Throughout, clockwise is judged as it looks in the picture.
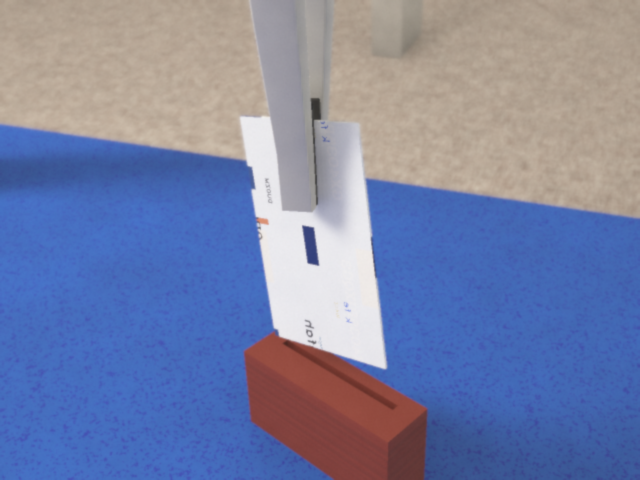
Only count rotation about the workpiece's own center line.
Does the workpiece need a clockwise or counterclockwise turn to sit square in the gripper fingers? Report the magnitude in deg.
27° counterclockwise

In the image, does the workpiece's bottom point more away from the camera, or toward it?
away
